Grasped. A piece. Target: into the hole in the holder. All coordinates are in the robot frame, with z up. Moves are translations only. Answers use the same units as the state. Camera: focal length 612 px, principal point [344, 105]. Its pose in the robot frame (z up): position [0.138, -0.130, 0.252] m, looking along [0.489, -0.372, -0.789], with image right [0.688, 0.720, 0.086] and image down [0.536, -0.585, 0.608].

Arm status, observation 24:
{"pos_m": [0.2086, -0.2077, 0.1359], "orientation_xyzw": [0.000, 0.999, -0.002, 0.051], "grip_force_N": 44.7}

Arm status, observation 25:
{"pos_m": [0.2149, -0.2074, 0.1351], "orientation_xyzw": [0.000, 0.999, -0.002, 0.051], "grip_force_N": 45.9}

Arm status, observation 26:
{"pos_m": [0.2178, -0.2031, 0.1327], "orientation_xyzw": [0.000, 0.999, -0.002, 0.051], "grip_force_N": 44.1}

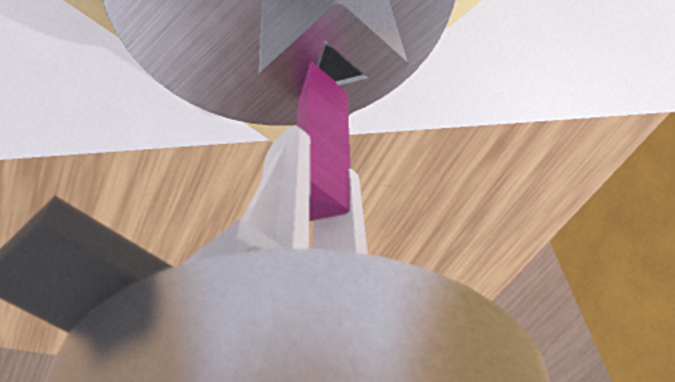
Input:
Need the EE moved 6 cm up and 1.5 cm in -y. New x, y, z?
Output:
[0.2178, -0.2181, 0.1927]

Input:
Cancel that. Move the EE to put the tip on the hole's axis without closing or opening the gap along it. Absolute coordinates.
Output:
[0.2178, -0.1964, 0.1327]

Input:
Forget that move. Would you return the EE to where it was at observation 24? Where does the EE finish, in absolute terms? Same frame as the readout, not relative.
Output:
[0.2086, -0.2077, 0.1359]
